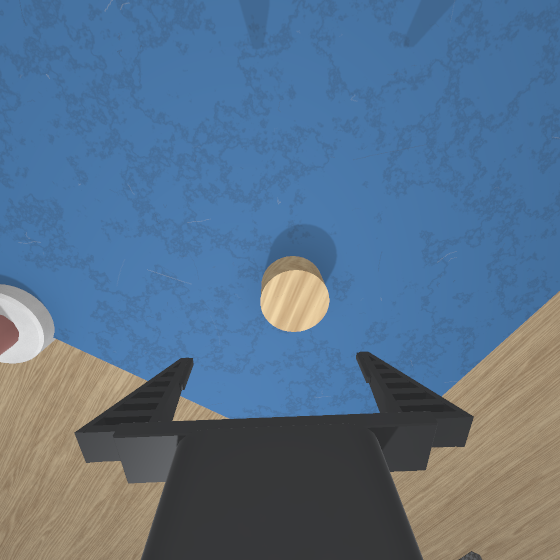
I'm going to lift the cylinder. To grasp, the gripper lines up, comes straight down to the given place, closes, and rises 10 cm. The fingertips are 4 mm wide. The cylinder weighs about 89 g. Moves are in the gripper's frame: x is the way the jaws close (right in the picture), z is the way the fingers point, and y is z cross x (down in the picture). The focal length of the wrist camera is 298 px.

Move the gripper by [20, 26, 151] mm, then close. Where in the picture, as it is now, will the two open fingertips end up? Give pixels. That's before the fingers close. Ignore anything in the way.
[251, 286] and [333, 284]

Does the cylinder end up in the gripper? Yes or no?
Yes

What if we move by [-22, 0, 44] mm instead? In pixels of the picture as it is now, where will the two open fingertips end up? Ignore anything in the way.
[174, 318] and [303, 314]

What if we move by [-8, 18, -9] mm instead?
[179, 401] and [343, 395]

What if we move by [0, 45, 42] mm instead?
[215, 374] and [334, 370]

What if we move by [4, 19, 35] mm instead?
[216, 350] and [344, 346]
